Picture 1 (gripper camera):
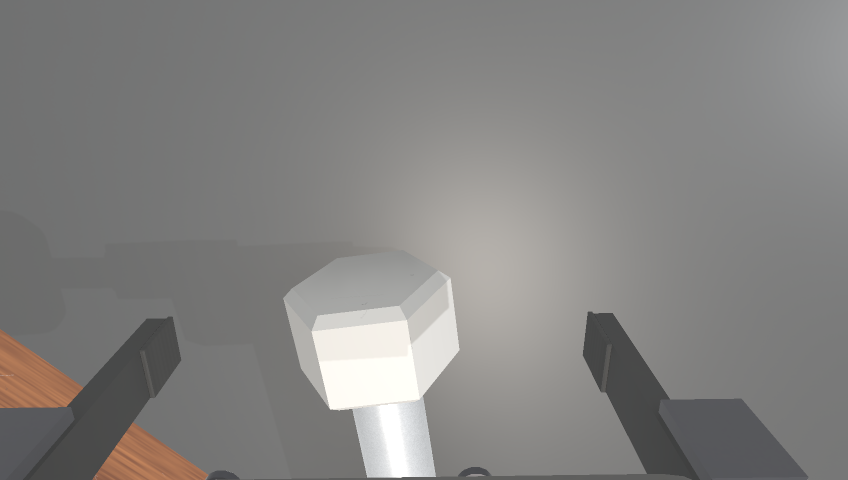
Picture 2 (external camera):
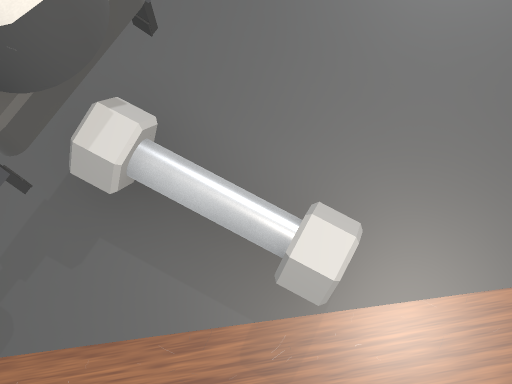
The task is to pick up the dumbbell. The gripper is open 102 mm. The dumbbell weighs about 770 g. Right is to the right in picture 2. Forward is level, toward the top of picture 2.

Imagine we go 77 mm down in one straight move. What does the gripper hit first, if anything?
The table
